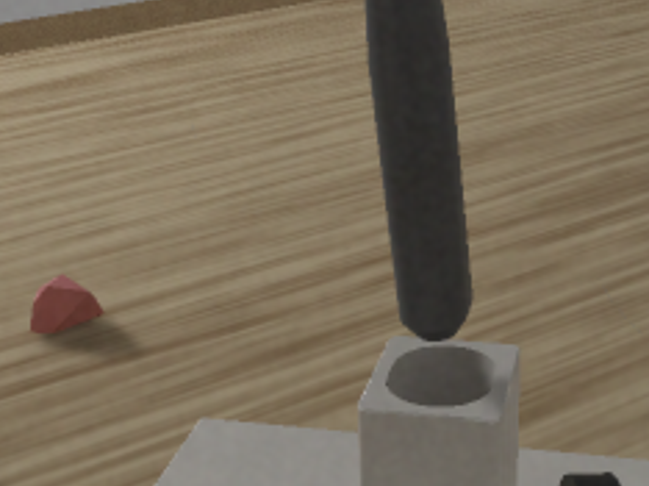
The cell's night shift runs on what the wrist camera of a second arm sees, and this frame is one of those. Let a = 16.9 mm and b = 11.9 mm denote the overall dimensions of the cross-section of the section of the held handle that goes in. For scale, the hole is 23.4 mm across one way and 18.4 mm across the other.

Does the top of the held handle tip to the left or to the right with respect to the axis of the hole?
left

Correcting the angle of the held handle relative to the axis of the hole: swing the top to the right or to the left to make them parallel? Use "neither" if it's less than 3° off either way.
right

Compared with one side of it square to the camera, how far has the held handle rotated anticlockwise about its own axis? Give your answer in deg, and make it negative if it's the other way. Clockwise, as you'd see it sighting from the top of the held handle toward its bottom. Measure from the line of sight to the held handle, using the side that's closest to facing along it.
-12

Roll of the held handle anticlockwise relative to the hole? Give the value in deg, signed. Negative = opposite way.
1

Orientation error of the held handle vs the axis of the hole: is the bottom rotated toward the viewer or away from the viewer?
away

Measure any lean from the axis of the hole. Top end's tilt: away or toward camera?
toward
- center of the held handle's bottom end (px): (438, 326)
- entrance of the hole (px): (441, 374)
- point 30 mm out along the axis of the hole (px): (441, 212)
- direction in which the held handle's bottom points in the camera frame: [0.14, 0.88, 0.45]
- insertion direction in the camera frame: [0.04, 0.93, 0.38]
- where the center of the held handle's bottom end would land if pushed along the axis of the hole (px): (438, 368)
